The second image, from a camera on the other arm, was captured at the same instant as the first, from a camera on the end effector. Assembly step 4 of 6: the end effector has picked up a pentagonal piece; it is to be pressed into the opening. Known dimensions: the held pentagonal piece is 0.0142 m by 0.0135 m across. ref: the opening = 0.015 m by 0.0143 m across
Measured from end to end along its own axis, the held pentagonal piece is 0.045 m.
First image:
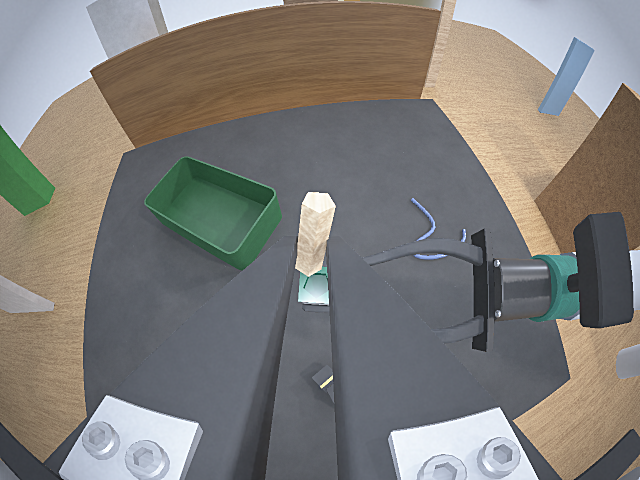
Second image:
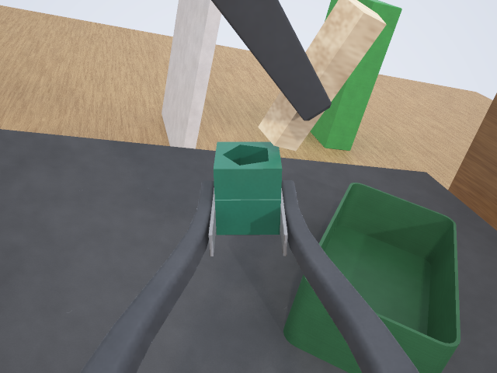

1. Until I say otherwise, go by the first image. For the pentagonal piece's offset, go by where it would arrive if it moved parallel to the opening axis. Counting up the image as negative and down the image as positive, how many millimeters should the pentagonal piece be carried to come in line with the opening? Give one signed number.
+10.1 mm
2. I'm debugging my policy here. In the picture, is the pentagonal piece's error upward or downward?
Upward
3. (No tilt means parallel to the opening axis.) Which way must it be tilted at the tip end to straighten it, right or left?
right
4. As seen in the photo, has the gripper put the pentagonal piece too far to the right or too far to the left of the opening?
It has put it too far to the left.
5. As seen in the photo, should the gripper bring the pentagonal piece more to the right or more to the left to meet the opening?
It should bring it more to the right.
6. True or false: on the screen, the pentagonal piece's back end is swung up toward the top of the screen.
True
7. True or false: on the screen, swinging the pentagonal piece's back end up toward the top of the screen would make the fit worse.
True
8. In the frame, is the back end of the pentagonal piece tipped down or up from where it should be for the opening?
up
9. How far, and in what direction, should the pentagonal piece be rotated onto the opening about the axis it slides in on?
4 degrees clockwise
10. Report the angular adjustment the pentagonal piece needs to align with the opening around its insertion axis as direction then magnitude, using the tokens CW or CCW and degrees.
CW 4
